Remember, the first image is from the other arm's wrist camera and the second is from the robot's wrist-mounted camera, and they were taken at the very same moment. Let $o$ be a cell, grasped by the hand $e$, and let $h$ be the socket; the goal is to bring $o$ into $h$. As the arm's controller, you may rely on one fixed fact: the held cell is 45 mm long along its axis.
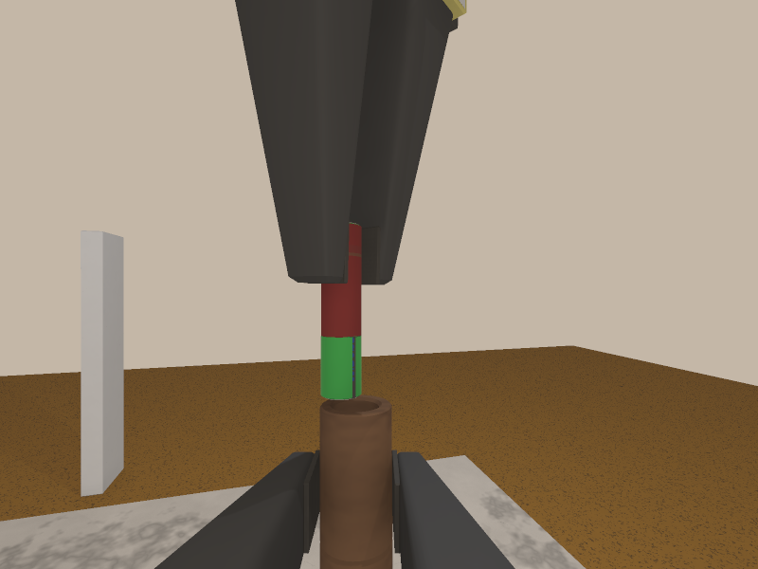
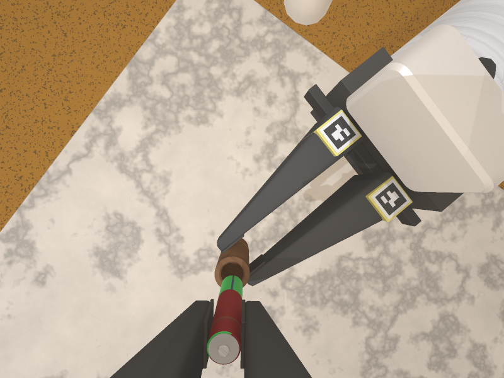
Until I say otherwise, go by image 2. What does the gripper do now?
Shift the cell 0.7 mm to the left and 5.0 mm toward the viewer. Then slide it straight in.
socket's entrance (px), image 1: (356, 404)
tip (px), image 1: (341, 394)
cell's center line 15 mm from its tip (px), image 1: (341, 336)
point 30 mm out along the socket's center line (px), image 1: (355, 283)
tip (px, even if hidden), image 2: (232, 285)
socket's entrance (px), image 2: (232, 274)
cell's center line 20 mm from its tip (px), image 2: (229, 307)
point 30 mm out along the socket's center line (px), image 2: (227, 306)
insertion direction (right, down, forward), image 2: [-0.03, -0.04, 1.00]
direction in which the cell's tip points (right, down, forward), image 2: [-0.03, -0.03, 1.00]
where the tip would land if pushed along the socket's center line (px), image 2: (232, 284)
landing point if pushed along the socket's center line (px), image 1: (341, 400)

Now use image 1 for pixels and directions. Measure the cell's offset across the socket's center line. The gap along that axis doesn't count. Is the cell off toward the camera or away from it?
away
